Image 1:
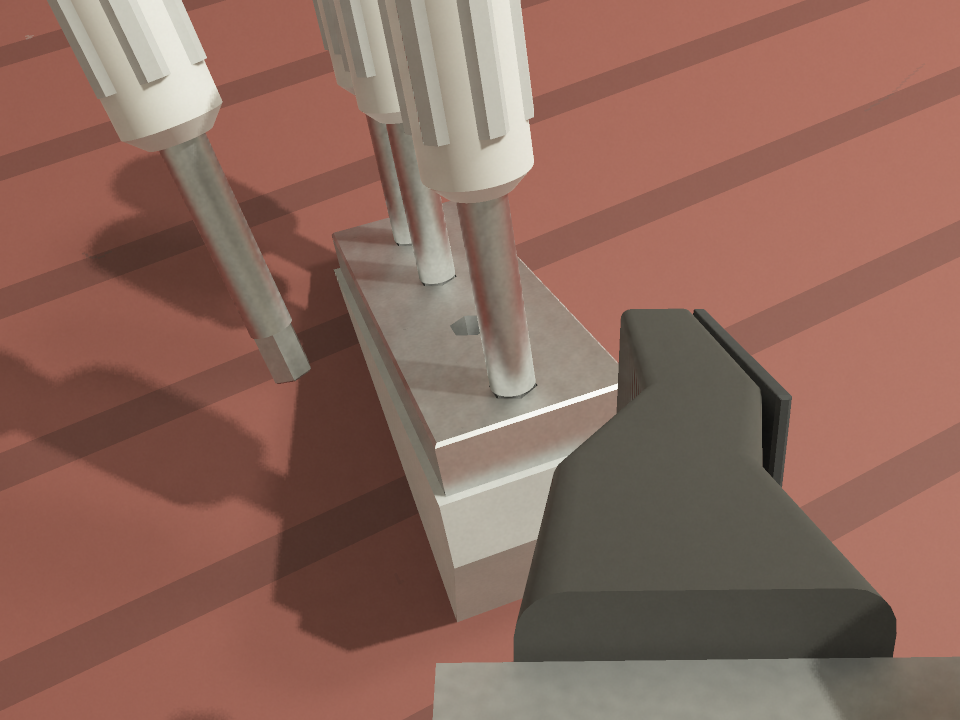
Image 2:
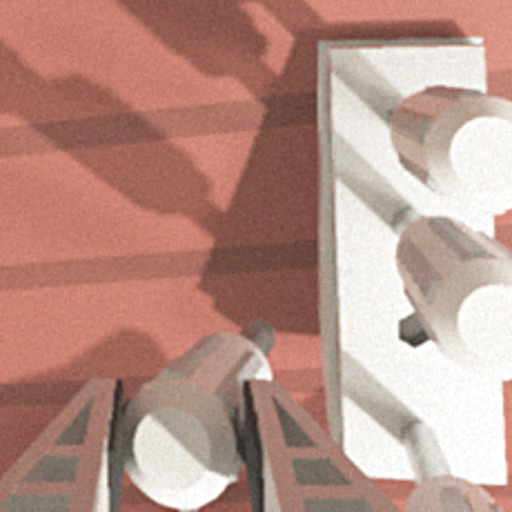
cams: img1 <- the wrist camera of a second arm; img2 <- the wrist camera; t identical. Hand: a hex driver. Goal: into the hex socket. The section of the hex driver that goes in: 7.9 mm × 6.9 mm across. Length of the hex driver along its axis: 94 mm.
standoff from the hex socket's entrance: 1.9 mm
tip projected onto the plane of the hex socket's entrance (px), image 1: (296, 382)
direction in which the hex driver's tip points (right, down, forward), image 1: [0.30, 0.84, 0.45]
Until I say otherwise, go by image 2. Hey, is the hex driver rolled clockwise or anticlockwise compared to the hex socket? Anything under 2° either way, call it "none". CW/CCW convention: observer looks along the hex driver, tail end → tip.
none
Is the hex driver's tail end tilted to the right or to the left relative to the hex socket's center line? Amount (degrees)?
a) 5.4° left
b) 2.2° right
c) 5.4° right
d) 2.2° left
a
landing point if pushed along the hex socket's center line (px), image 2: (260, 333)
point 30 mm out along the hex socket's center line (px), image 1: (443, 179)
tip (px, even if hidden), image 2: (260, 335)
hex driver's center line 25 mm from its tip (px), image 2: (244, 355)
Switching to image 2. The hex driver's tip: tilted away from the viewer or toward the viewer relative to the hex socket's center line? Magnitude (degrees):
7.6° away
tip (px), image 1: (293, 374)
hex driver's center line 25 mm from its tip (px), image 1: (235, 252)
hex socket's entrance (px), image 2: (414, 330)
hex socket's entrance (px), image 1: (470, 325)
